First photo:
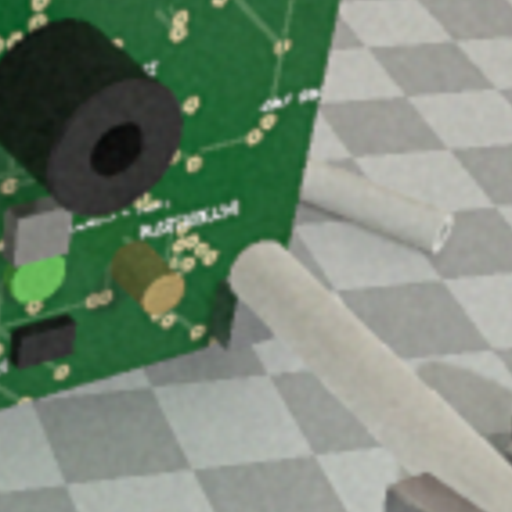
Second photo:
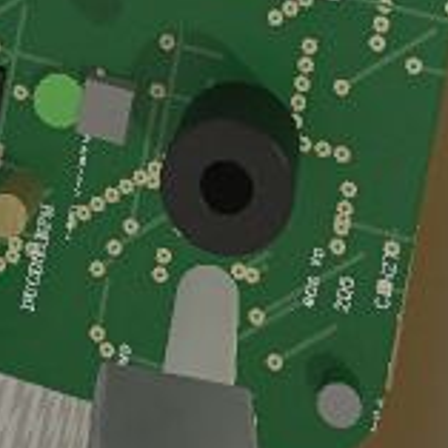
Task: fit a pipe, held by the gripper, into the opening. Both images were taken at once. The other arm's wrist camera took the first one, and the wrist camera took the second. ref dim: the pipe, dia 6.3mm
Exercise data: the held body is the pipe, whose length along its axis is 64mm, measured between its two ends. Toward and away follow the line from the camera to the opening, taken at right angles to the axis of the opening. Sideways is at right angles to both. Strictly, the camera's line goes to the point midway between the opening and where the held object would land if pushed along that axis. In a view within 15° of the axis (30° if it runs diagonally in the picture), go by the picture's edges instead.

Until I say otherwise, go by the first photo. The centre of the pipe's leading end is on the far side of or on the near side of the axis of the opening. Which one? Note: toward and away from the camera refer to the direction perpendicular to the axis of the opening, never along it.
Near side
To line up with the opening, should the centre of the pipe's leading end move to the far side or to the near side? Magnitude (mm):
Far side, 0.8 mm
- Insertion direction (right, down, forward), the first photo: [-0.46, -0.58, 0.67]
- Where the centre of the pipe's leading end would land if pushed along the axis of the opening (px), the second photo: (235, 192)
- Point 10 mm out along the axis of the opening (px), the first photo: (170, 200)
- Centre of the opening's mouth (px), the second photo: (225, 188)
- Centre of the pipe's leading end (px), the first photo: (258, 269)
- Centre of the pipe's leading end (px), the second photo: (207, 297)
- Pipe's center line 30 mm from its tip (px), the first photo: (440, 449)
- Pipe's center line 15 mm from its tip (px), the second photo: (199, 371)
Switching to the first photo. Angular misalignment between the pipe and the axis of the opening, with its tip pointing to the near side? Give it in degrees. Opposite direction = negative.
-7
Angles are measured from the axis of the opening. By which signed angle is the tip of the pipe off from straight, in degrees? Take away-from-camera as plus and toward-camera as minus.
+7°
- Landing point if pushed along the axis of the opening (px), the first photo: (120, 141)
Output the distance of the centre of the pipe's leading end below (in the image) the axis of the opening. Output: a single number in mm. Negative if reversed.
-0.9
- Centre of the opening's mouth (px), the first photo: (118, 151)
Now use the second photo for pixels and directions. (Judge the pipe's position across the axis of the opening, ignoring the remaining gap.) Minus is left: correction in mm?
-1.2 mm
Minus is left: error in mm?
1.2 mm
